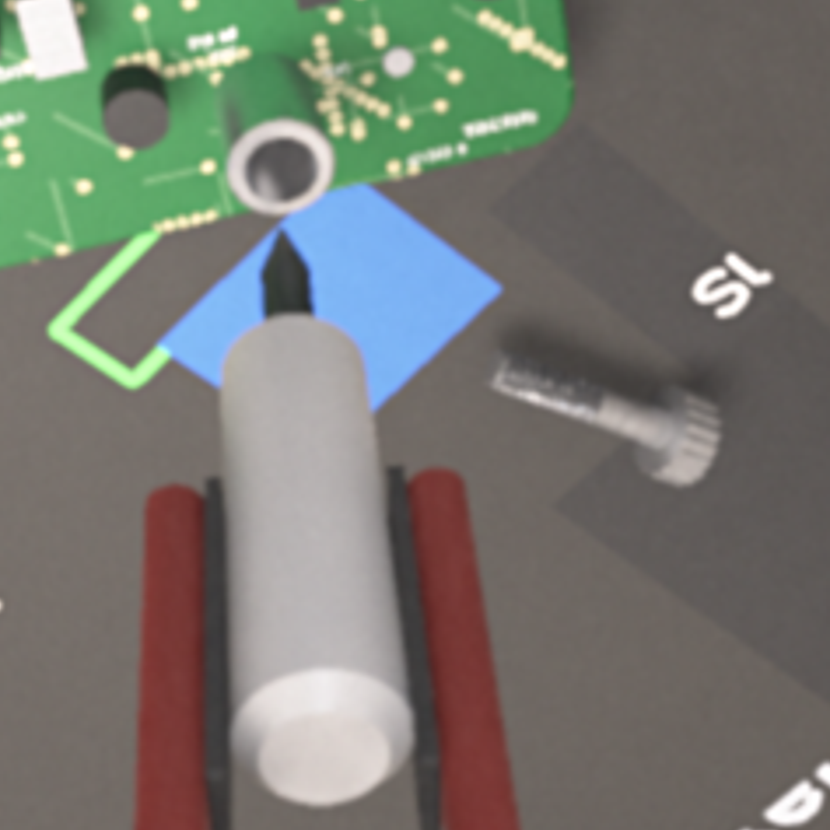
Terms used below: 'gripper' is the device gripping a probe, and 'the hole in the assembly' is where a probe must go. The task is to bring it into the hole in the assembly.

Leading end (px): [281, 230]
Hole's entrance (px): [281, 170]
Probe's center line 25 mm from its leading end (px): [294, 382]
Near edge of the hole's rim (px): [273, 137]
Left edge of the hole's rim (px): [244, 179]
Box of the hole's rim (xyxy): [243, 136, 320, 203]
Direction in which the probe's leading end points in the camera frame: [-0.05, -0.48, 0.87]
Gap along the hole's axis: 1.7 mm
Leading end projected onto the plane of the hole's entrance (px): [279, 221]
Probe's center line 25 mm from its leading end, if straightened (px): [315, 372]
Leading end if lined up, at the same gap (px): [283, 178]
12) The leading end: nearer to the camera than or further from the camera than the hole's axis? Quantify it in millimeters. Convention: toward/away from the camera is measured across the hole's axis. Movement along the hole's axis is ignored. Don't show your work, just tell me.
Further, 6.0 mm
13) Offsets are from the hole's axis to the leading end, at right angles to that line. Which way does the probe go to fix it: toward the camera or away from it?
Toward the camera, 6.0 mm.
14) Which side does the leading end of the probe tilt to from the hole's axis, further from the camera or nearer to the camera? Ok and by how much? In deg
Nearer, 1 degree
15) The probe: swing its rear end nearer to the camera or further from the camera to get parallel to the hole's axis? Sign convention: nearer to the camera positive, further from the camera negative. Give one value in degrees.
1
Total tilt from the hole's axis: 5 degrees
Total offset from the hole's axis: 6.2 mm
